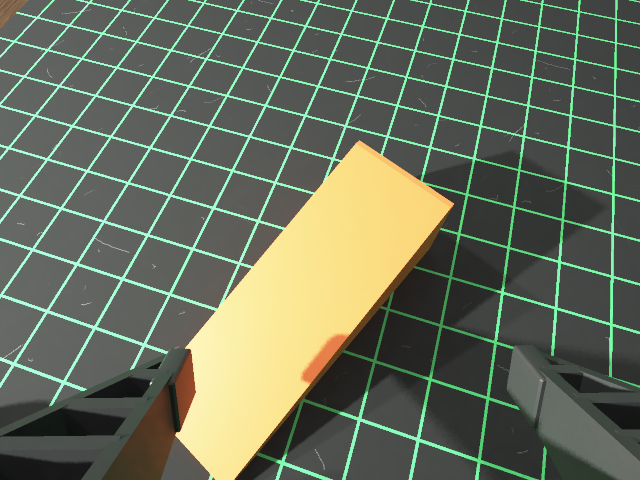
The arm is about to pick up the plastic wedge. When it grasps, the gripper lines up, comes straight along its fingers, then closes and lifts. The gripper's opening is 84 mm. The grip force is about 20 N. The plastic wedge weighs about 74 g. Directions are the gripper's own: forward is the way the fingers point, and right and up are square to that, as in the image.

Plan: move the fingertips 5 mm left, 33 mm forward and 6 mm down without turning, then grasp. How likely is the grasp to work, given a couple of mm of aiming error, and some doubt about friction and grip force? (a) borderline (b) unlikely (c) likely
b

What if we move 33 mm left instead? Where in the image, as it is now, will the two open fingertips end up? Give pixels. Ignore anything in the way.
[69, 372] and [386, 369]

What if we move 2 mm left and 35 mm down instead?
[198, 472] and [485, 468]

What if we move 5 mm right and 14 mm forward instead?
[224, 342] and [506, 339]

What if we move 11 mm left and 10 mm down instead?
[156, 402] and [464, 398]
